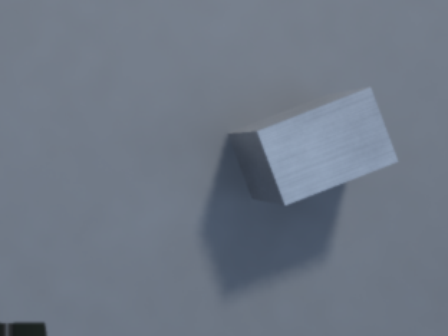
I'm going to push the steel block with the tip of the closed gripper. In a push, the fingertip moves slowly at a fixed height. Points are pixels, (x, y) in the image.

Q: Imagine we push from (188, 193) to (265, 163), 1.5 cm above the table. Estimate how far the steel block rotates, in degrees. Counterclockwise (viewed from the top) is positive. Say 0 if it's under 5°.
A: 0
